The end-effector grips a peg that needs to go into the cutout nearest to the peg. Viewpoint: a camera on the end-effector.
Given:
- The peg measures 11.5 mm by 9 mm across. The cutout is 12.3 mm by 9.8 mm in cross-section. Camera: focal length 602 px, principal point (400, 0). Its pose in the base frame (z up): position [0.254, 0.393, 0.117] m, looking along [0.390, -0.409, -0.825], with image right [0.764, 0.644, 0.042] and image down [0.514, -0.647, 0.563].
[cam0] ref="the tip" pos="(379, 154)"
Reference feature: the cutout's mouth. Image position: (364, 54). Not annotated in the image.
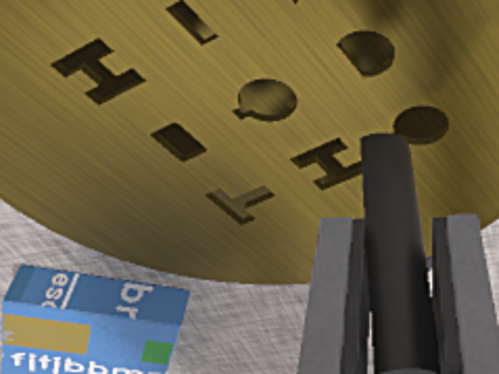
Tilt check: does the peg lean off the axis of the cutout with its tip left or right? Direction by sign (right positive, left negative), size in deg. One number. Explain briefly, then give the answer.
Tip at (379, 154)
30 mm back along its center line: (394, 324)
If it were straight, that would be at (381, 320)
The difference has a component of 12.9 px right
At about 7.14 px/mm, that's 12.9 / 7.14 = 1.8 mm
Its back end leans asin(1.8 / 30) = 3° that way, so its tip points left
Answer: -3
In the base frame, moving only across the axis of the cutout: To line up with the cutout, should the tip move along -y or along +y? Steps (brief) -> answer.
Move right ≈ -2.7 mm, along [0.78, 0.63, 0.00]
Move farther from the camera ≈ -4.9 mm, along [0.63, -0.78, 0.00]
y: -2.7 × 0.63 + -4.9 × -0.78 = 2.1 mm
Answer: +y
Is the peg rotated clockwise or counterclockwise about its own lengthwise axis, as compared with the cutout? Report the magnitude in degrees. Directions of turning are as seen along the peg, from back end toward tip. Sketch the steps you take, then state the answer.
Across its tip, its midline runs from (354, 156) to (403, 151)
Matched to the cutout, that would run from (357, 163) to (400, 144)
So it's rolled about 29° clockwise
Answer: clockwise, 29 degrees
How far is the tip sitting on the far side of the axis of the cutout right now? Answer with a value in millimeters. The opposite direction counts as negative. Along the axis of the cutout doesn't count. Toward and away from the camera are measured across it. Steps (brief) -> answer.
Tip at (379, 154), cutout at (364, 54)
Gap along the axis ≈ 22.1 mm
Pushed straight in, it lands at (377, 72)
Its miss has a component of 18.2 px farther from the camera
Scale that way ≈ 3.68 px/mm
Offset = 18.2 / 3.68 = 4.9 mm
Answer: 4.9
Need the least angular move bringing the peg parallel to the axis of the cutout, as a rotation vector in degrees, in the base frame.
[0, -4, 0]
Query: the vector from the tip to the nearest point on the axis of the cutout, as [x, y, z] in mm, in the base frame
[-5.2, 2.2, 0.0]
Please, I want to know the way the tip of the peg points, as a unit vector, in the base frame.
[-0.07, 0.00, -1.00]
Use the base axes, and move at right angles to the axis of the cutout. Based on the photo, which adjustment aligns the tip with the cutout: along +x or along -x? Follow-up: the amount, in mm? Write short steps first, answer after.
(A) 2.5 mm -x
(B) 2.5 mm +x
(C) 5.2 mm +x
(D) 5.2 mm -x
Move right ≈ -2.7 mm, along [0.78, 0.63, 0.00]
Move farther from the camera ≈ -4.9 mm, along [0.63, -0.78, 0.00]
x: -2.7 × 0.78 + -4.9 × 0.63 = -5.2 mm
Answer: D
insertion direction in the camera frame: [-0.04, -0.56, 0.83]
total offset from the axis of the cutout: 5.6 mm
